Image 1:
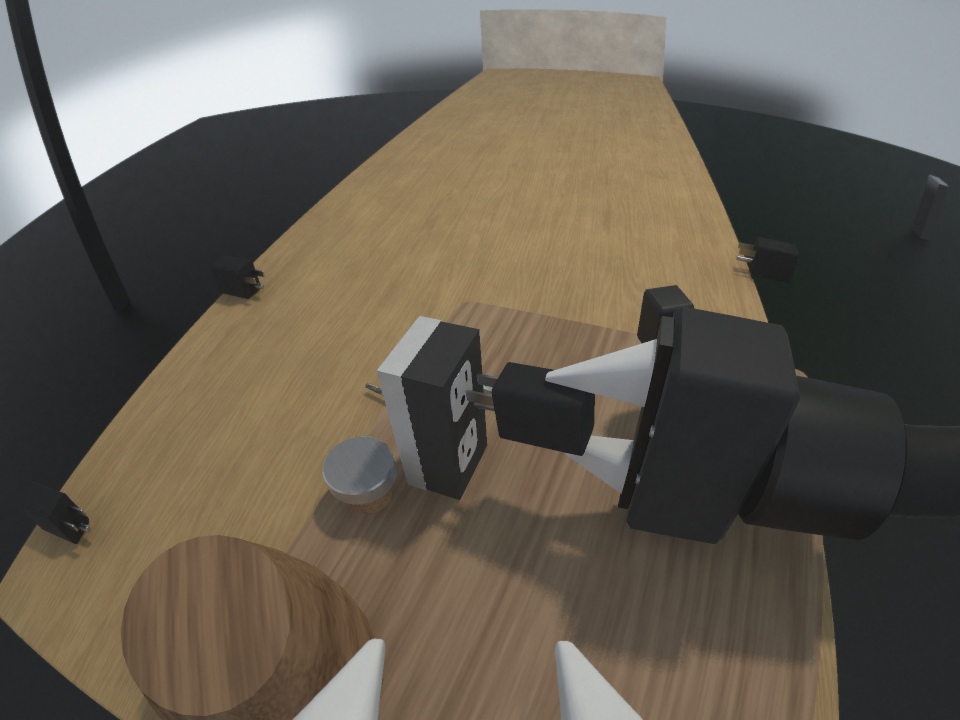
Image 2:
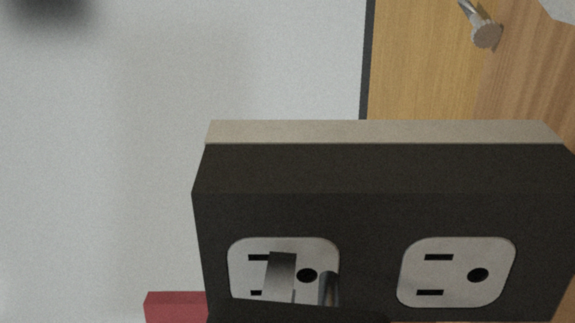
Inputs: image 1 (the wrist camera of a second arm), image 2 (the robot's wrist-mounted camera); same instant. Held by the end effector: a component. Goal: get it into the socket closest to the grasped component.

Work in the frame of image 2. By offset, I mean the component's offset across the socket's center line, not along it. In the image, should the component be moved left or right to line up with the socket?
Left

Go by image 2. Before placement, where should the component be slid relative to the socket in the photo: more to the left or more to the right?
It should be slid more to the left.

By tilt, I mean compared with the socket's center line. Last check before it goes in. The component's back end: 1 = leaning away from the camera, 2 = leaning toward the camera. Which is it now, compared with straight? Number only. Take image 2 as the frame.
1

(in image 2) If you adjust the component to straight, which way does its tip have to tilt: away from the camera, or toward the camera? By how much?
Away from the camera, 2 degrees

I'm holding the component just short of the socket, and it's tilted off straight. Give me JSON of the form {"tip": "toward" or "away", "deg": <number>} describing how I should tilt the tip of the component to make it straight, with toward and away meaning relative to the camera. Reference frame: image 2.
{"tip": "away", "deg": 2}

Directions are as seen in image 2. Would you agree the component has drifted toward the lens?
Yes

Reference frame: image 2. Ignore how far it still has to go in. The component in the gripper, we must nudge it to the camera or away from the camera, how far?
Away from the camera, 4.7 mm.

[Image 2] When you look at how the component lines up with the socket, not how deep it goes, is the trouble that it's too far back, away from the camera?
No

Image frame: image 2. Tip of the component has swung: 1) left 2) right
2
